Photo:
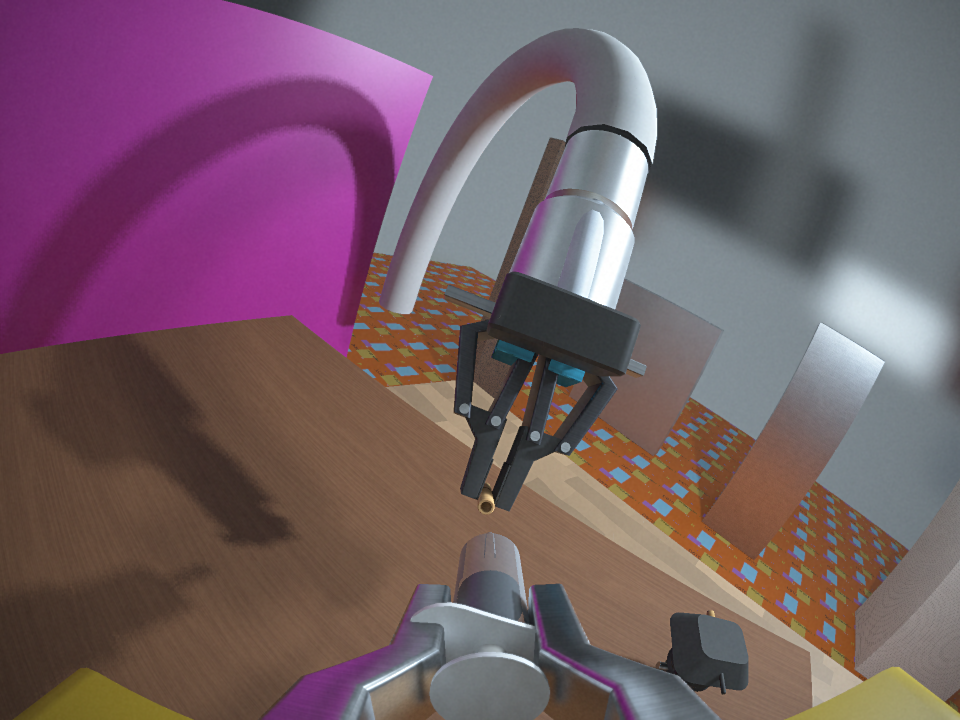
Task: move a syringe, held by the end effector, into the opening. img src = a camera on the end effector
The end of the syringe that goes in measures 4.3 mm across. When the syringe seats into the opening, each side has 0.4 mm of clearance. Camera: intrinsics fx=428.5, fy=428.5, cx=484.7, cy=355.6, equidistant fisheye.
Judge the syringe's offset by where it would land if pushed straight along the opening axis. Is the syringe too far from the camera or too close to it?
Too far from the camera, by 7.1 mm.

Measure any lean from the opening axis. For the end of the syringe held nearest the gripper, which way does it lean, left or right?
left

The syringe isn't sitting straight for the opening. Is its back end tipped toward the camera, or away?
Away

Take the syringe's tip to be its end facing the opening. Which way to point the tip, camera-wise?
Away from the camera.

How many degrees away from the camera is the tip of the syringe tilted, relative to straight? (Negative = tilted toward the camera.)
-3°
